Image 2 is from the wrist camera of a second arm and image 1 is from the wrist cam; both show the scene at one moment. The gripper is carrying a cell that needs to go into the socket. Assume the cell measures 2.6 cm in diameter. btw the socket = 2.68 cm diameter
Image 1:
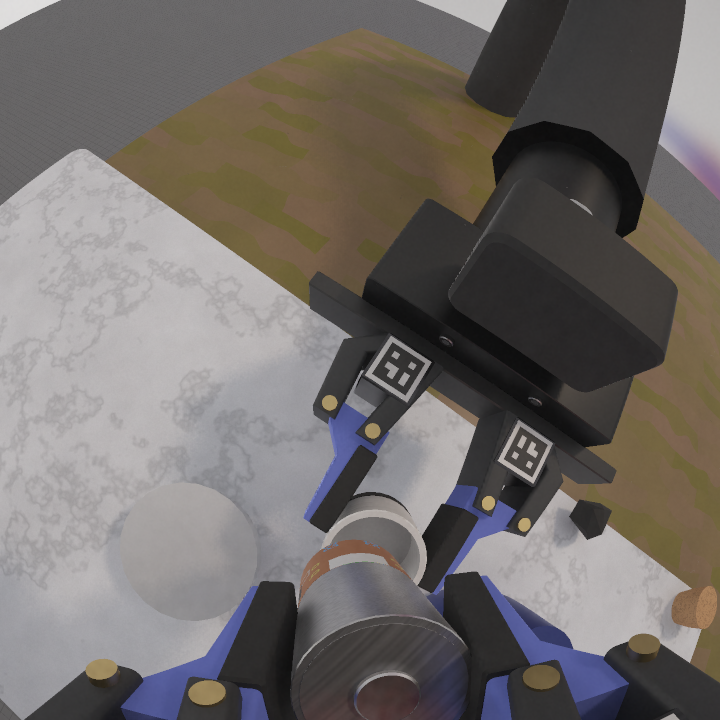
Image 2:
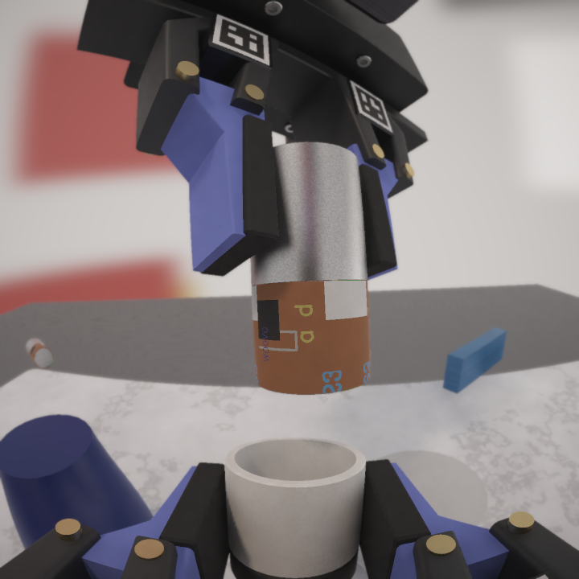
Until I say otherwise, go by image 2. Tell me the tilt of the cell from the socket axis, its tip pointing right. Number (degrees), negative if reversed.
2.7
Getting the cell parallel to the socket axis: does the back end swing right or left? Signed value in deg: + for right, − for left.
2.7
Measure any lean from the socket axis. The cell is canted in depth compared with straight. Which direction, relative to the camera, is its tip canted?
Away from the camera
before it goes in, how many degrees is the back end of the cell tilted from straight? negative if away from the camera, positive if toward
+7.4°
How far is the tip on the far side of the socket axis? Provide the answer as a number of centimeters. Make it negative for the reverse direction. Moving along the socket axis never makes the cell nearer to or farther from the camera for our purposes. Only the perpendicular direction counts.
0.45
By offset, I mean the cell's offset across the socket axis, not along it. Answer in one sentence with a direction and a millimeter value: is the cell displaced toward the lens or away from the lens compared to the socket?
It is displaced 4.5 mm away from the lens.
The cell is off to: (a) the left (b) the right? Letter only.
b
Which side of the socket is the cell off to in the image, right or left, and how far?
Right, 3.7 mm
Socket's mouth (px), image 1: [373, 560]
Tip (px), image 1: [352, 588]
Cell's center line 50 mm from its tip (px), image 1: [386, 695]
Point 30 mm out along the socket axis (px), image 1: [377, 604]
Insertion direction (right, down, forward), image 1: [0.00, 0.15, 0.99]
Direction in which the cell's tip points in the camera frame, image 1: [-0.11, 0.22, 0.97]
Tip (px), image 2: [313, 379]
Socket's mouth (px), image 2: [295, 456]
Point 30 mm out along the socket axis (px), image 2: [296, 322]
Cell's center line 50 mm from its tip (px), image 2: [303, 164]
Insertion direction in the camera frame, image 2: [-0.01, 0.99, -0.15]
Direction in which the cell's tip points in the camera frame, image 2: [0.04, 1.00, -0.02]
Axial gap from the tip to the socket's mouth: 1.72 cm
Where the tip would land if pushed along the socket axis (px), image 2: [312, 450]
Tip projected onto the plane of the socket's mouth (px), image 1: [353, 565]
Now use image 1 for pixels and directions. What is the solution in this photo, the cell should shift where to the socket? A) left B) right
B
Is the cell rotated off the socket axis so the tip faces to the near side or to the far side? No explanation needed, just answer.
Far side
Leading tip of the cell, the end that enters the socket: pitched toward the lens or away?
Away
